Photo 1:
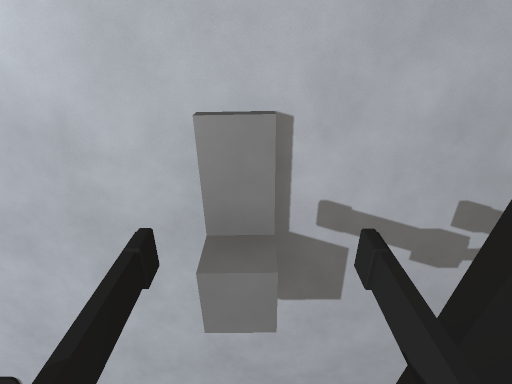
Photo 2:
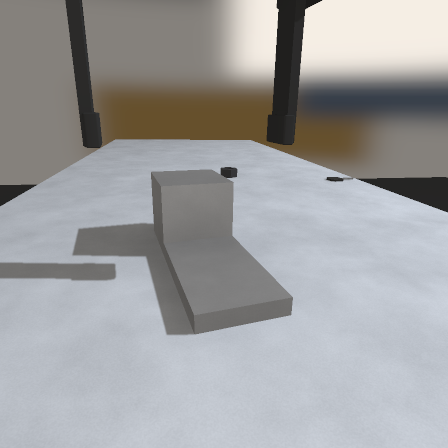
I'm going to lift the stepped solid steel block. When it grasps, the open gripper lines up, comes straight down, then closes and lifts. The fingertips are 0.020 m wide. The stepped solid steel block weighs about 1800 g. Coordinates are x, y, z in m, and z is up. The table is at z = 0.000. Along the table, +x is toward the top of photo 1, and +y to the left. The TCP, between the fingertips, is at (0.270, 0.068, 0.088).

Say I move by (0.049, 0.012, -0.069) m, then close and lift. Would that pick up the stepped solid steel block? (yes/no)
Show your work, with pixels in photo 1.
Open fingertips: (161, 116) and (315, 116)
Their height above the table: 0.019 m
Way in: clear.
Between the pads: nothing. They close 0.007 m short of it.
Answer: no

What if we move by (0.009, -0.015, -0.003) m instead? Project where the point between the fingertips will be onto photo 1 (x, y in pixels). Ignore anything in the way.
(288, 228)

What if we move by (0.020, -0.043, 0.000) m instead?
(352, 212)

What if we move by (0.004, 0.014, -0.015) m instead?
(230, 223)

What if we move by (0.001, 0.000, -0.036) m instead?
(256, 208)

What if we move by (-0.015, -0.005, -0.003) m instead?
(267, 266)

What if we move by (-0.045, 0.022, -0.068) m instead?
(227, 239)

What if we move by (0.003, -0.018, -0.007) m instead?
(292, 233)
